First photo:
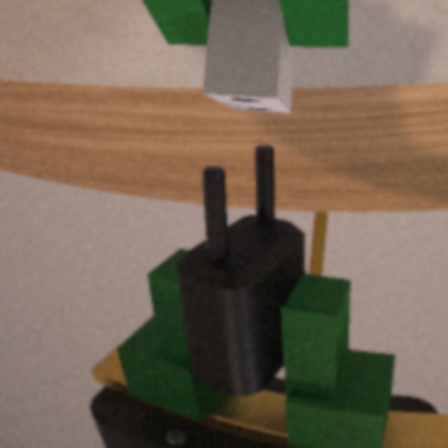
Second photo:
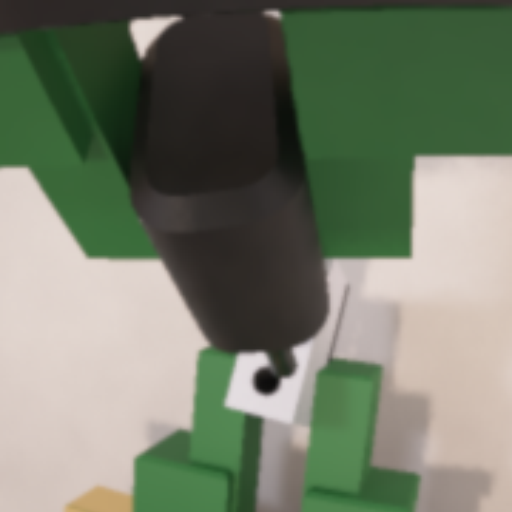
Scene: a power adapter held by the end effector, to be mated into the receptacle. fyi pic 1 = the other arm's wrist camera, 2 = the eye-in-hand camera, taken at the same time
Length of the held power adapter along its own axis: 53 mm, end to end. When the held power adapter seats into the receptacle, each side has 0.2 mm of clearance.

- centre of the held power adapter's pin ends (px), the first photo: (241, 156)
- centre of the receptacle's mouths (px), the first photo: (253, 105)
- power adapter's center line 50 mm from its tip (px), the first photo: (251, 349)
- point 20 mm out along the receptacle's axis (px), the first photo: (248, 204)
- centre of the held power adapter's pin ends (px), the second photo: (280, 315)
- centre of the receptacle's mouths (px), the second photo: (279, 330)
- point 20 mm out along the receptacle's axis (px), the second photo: (253, 308)
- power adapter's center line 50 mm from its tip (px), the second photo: (216, 109)
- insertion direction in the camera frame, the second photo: [0.09, 0.34, 0.93]
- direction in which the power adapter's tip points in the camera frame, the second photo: [0.04, 0.58, 0.82]
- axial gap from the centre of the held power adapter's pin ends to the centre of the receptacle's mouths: 0.011 m
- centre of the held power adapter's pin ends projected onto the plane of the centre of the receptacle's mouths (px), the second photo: (292, 326)
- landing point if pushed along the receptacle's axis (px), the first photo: (244, 105)

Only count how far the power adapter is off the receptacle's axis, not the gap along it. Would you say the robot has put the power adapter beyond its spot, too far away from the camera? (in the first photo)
Yes

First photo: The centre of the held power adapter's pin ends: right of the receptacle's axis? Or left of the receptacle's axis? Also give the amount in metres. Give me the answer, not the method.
left, 0.002 m

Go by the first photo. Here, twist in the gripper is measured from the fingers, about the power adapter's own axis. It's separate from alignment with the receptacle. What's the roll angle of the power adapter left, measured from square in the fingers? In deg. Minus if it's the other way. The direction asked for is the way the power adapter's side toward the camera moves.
9

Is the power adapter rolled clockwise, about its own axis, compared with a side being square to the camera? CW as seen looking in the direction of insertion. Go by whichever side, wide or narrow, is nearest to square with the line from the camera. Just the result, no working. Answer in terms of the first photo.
no

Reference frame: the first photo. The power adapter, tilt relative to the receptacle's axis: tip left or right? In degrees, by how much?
left, 3 degrees

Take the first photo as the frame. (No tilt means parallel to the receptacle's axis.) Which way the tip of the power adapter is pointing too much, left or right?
It points too much to the left.

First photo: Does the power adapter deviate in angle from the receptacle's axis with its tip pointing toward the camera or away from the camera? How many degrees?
toward, 15 degrees

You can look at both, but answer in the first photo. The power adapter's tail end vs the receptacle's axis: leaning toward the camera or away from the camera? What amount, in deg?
away, 15 degrees

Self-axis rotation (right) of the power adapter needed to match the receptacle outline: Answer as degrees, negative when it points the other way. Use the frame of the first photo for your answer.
22

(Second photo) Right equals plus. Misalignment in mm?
2 mm

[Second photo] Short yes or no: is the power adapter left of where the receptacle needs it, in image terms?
No
